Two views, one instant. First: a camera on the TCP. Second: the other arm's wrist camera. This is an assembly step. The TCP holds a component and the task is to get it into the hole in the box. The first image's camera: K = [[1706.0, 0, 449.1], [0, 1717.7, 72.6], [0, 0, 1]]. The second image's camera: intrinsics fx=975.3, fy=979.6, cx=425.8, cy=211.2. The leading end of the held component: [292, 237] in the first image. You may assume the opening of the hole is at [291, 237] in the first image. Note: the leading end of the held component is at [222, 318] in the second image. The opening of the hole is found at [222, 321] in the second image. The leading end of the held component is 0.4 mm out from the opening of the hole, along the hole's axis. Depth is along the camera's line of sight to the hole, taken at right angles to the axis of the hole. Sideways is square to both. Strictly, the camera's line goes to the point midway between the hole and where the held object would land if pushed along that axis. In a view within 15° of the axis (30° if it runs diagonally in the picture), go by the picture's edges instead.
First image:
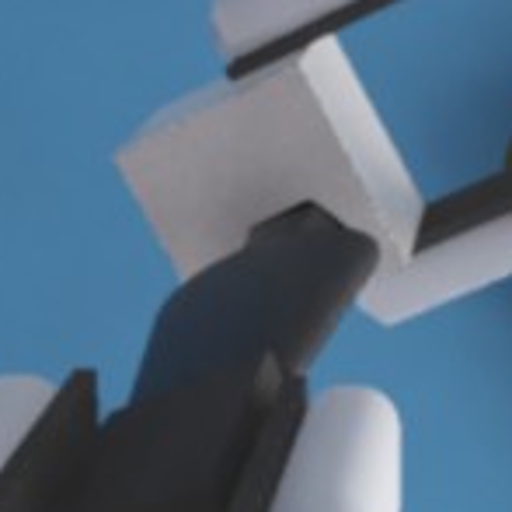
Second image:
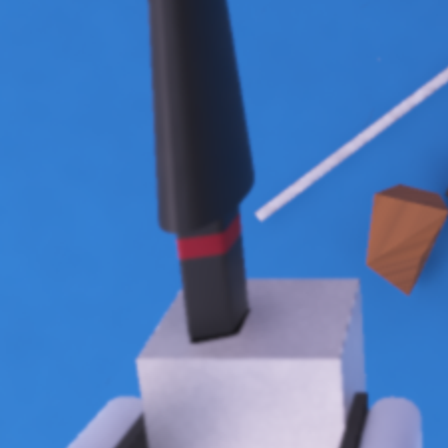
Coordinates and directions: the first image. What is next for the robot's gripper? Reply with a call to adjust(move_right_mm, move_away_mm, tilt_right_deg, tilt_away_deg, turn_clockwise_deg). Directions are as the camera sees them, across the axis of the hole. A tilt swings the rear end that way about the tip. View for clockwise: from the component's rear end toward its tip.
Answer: adjust(-0.1, 0.2, 0, 1, -4)

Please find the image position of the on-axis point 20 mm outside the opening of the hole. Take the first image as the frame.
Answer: [257, 304]

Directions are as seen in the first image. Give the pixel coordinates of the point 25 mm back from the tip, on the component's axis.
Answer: [249, 322]

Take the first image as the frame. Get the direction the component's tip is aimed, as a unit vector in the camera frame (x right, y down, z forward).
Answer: [0.06, -0.21, 0.98]

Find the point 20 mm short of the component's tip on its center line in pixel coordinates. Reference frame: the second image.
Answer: [206, 164]

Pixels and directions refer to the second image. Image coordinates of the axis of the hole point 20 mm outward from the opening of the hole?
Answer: [206, 166]

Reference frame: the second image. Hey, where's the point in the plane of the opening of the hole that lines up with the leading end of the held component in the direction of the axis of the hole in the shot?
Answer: [222, 321]

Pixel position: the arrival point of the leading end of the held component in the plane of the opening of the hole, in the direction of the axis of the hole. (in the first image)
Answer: [293, 236]

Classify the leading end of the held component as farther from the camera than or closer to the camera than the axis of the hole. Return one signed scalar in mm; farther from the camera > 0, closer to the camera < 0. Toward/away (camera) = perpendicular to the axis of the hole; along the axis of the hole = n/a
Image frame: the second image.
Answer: -0.2
